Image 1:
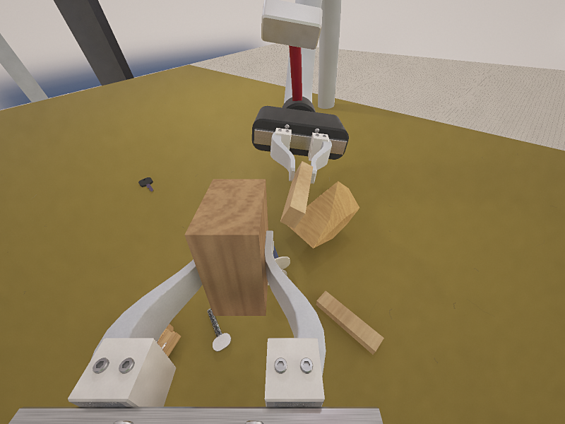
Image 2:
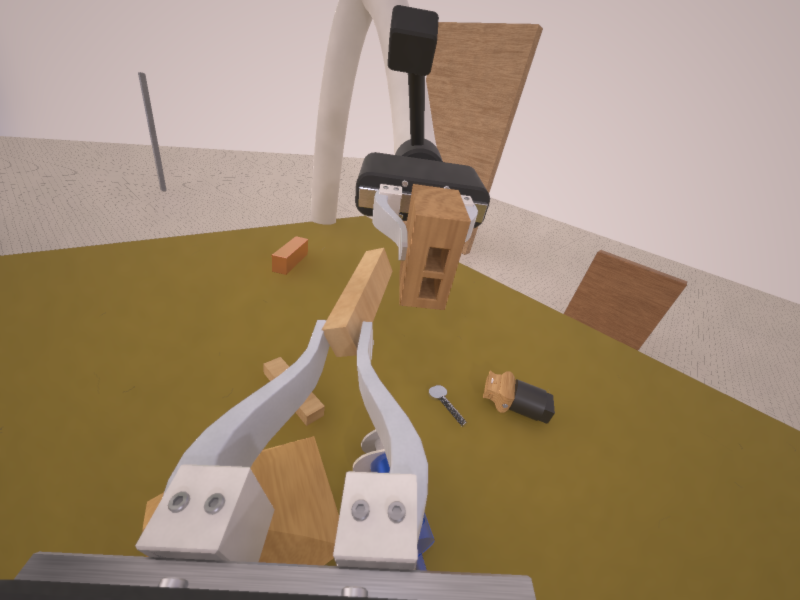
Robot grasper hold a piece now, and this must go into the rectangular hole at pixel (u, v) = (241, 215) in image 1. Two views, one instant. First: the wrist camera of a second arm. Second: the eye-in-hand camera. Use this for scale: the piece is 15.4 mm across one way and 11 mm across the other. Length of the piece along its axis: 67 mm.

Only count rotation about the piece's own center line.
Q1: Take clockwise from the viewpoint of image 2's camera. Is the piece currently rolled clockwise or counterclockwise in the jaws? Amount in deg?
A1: Counterclockwise, 18 degrees

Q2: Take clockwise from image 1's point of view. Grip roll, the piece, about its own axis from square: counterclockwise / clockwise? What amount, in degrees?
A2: Clockwise, 18 degrees

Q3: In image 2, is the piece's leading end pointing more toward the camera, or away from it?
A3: Away

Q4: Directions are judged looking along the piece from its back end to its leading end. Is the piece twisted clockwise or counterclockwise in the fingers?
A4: Counterclockwise
